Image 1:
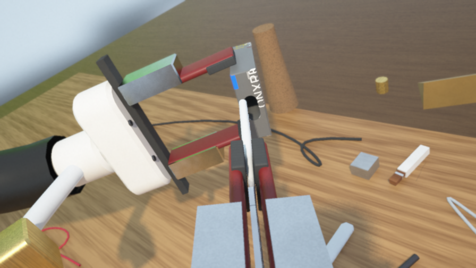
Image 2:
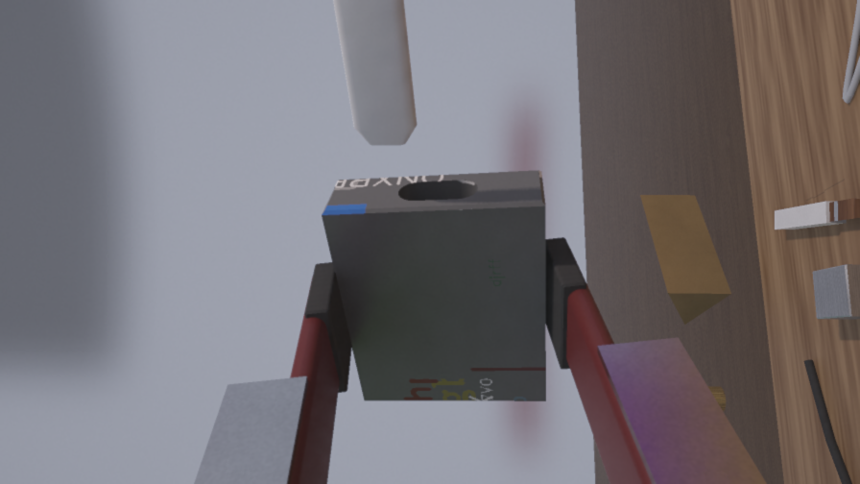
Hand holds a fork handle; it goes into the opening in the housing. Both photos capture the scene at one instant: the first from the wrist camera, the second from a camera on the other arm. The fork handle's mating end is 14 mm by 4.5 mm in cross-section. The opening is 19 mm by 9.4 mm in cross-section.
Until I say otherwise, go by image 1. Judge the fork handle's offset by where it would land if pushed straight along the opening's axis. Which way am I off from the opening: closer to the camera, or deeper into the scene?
Closer to the camera.

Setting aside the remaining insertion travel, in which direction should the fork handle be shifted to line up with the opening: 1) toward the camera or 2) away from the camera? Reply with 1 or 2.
2

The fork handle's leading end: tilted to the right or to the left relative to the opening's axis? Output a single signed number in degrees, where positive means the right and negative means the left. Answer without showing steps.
-1

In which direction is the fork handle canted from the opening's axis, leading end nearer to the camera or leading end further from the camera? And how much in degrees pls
1° nearer

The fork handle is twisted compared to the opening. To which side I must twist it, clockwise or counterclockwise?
Counterclockwise

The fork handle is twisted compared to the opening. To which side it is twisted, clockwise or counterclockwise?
Clockwise

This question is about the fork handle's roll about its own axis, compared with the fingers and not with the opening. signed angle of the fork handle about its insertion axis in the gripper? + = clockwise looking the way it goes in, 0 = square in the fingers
-3°

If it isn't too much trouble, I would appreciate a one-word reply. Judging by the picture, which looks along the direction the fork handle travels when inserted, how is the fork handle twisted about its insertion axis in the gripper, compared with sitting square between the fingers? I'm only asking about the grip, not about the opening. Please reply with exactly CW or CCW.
CCW

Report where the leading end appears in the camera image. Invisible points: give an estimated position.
[243, 106]

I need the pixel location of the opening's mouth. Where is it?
[252, 108]

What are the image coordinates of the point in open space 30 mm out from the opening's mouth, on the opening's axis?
[254, 130]

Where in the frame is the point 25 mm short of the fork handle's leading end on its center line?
[245, 126]

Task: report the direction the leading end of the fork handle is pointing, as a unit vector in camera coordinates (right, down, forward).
[-0.03, -0.51, 0.86]

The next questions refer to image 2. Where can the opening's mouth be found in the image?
[437, 190]

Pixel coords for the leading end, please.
[387, 142]

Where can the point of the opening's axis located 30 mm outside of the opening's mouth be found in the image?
[424, 64]

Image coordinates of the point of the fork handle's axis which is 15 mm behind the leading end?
[378, 75]

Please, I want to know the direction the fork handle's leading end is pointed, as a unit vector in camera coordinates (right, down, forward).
[0.09, 0.84, 0.53]

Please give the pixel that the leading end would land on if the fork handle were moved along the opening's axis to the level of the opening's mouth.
[396, 200]

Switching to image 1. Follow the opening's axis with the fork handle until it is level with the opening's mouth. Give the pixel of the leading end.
[242, 97]
